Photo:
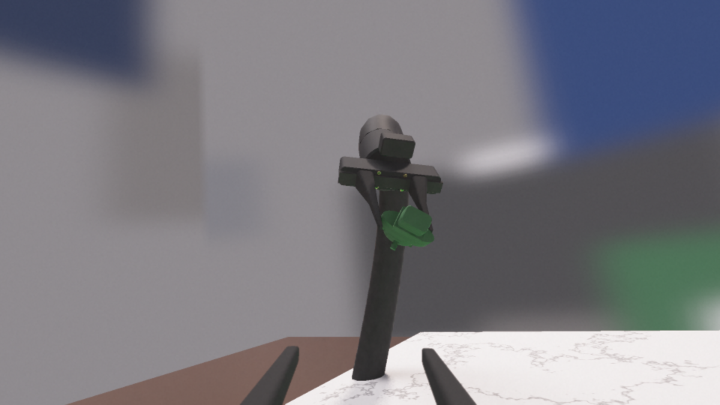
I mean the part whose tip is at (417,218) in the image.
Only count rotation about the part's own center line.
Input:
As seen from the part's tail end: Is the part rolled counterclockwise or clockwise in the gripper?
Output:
Counterclockwise

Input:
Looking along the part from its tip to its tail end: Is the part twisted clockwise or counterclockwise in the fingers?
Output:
Clockwise
